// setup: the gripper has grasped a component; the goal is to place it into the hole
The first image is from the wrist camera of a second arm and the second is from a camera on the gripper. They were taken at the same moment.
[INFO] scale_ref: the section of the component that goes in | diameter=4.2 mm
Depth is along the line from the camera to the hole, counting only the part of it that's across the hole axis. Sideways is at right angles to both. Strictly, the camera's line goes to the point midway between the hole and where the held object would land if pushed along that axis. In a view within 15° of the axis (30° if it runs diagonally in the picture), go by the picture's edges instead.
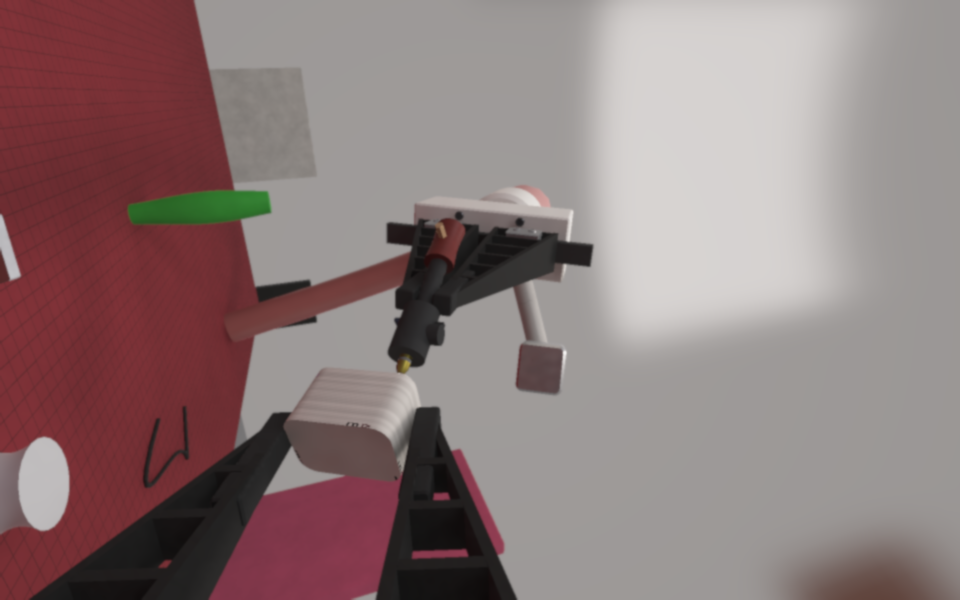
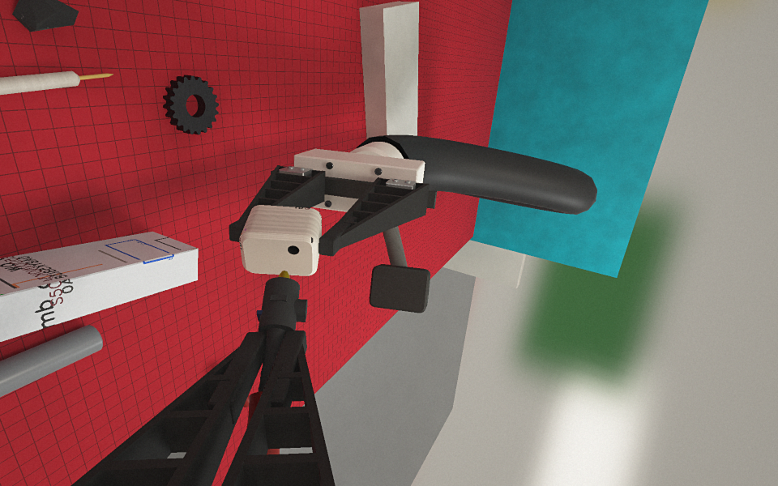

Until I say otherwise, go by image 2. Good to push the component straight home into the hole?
No. Swing the component's rear end 5° to the left and 15° toward the viewer, pivoting on its leading end. Shift the component 0.13 cm to the right and 0.28 cm toward the viewer. Then guide it straight in.
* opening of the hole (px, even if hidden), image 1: (395, 404)
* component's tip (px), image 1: (400, 373)
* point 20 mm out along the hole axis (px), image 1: (416, 360)
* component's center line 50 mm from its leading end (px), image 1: (440, 258)
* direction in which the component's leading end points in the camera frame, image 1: [-0.21, 0.78, -0.59]
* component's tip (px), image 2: (284, 272)
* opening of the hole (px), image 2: (293, 250)
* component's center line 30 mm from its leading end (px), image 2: (274, 345)
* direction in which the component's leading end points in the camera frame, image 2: [-0.04, -0.80, 0.60]
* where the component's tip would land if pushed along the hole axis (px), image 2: (289, 254)
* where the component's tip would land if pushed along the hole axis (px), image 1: (388, 398)
